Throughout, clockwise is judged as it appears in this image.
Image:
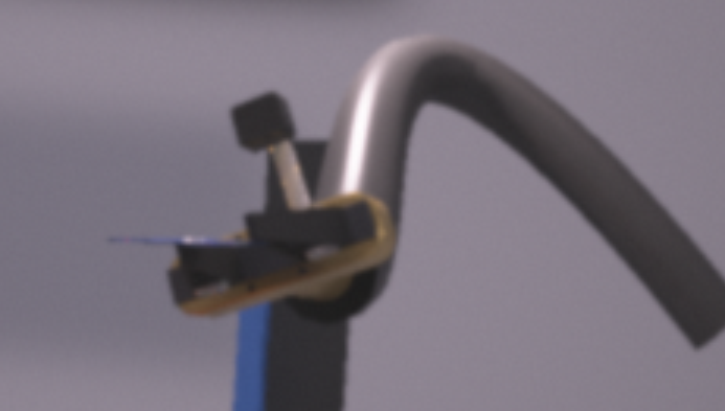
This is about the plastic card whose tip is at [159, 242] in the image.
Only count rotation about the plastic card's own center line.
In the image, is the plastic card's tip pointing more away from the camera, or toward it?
toward
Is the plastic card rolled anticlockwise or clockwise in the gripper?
clockwise
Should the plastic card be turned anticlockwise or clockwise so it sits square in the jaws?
anticlockwise
